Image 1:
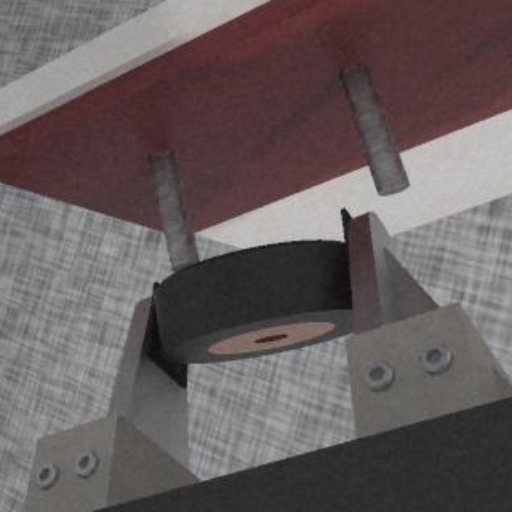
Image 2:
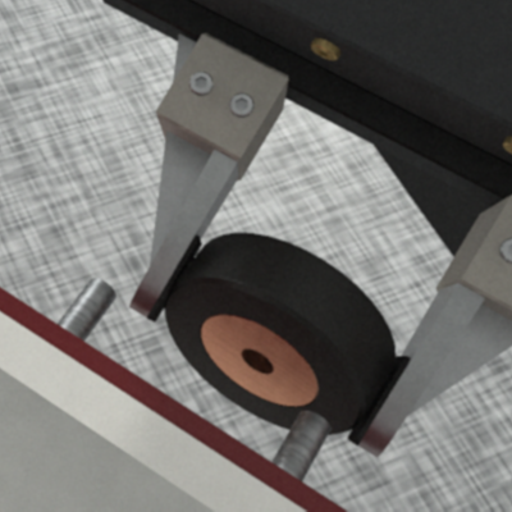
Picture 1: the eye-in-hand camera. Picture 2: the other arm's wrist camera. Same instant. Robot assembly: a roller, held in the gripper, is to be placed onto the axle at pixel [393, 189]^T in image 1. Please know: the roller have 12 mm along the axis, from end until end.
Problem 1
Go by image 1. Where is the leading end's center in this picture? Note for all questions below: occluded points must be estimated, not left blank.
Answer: [257, 273]
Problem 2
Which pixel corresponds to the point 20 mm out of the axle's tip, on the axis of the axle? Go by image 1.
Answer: [431, 301]
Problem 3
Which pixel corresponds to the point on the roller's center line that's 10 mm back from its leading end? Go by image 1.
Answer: [268, 326]
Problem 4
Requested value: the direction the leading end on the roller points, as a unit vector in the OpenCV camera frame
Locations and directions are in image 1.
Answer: [-0.17, -0.91, 0.38]
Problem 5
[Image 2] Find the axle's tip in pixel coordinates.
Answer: [102, 289]
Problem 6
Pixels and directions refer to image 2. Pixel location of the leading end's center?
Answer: [257, 361]
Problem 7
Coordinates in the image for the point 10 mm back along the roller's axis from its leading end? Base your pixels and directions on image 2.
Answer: [284, 321]
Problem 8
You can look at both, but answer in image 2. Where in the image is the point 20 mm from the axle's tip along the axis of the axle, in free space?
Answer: [158, 214]
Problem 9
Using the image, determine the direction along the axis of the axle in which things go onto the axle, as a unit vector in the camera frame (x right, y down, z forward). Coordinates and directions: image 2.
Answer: [-0.57, 0.67, -0.47]
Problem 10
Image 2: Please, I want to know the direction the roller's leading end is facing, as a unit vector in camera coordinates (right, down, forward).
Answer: [-0.61, 0.66, -0.45]
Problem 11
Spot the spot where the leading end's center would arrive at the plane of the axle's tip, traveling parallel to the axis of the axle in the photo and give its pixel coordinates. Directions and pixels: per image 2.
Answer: [243, 384]
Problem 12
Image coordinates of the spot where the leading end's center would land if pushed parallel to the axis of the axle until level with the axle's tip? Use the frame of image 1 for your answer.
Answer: [250, 246]
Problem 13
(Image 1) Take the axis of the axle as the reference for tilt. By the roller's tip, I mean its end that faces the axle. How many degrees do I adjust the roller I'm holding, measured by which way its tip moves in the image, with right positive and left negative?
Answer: -3°
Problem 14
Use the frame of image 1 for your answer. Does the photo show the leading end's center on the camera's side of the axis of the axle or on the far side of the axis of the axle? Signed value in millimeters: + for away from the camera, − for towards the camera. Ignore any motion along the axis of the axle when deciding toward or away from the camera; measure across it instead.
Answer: 10.8
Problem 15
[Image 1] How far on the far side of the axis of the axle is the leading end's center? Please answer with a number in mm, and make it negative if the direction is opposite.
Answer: 10.8
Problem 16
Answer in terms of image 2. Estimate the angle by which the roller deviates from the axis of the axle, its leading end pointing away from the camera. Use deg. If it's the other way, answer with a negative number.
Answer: 1
